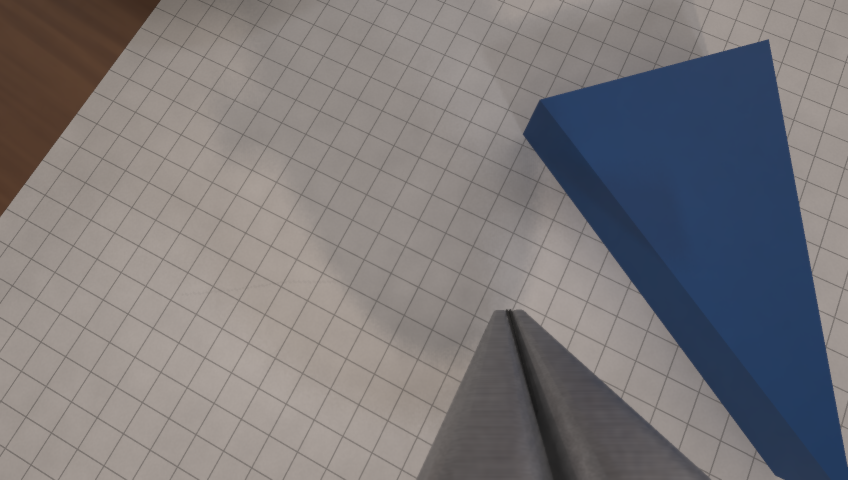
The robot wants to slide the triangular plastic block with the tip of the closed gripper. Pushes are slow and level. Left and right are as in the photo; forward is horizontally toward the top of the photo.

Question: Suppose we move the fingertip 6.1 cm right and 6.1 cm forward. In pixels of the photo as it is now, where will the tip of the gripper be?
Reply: (694, 131)

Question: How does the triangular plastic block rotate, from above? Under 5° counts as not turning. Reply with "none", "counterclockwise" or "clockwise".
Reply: clockwise

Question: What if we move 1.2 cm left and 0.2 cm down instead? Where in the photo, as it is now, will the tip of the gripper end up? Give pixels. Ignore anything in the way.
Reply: (463, 331)

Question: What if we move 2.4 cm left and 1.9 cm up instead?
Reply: (418, 333)

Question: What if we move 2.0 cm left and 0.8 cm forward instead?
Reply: (436, 302)

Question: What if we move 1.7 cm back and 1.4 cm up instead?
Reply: (519, 404)

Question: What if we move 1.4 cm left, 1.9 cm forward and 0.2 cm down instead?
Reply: (455, 264)

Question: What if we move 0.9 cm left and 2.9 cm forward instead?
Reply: (472, 230)
